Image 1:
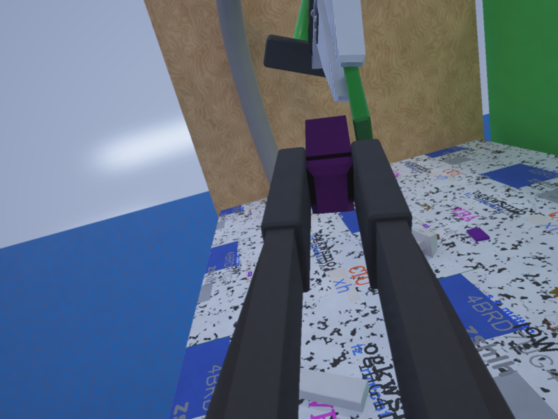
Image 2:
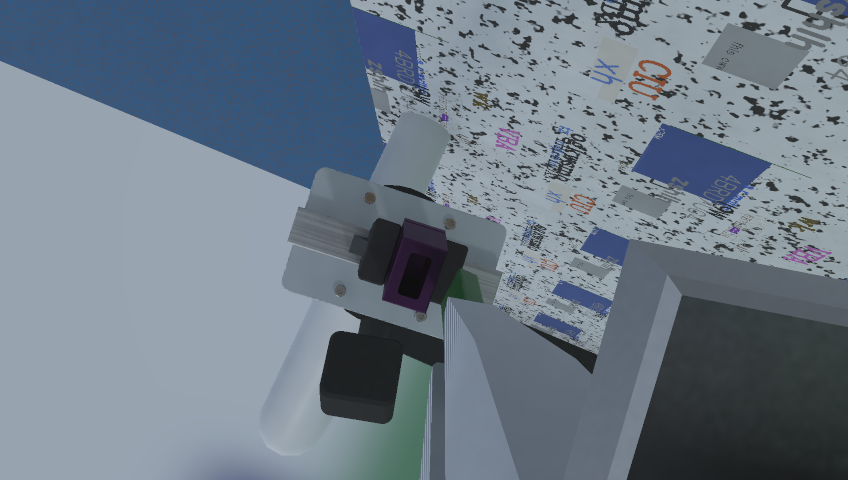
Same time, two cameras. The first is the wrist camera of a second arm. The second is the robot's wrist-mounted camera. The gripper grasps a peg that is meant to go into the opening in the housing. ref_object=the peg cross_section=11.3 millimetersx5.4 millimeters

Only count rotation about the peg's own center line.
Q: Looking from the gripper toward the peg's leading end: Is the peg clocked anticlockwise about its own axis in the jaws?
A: No

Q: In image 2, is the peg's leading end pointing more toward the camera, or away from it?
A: Away
